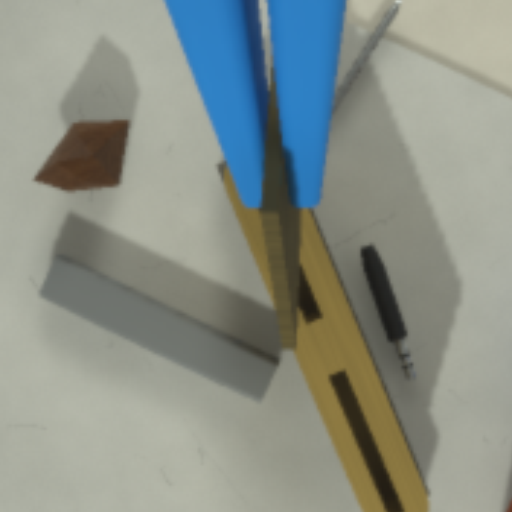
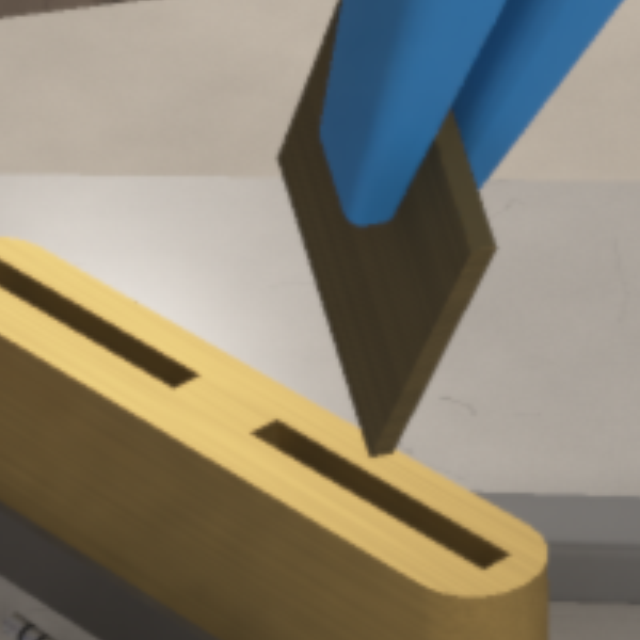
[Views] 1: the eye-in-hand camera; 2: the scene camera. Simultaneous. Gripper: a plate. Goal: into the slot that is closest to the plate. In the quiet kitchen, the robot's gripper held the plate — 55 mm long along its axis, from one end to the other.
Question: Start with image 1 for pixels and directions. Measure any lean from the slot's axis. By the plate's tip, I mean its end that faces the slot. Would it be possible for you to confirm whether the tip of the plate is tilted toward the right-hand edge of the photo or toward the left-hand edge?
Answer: It is tilted toward the right-hand edge.
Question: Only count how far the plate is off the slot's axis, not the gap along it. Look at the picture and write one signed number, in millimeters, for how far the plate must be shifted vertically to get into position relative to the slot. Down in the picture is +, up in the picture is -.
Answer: -5.6 mm
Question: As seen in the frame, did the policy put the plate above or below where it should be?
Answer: Below
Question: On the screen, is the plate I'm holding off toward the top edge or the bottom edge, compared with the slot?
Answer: bottom
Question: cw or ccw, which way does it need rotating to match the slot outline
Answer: ccw
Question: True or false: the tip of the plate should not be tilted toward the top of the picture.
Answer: False
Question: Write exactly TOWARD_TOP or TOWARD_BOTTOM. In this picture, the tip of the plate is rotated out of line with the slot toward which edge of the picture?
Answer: TOWARD_BOTTOM
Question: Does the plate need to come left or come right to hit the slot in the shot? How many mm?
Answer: Left, 3.0 mm
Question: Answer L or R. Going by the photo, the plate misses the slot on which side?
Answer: R
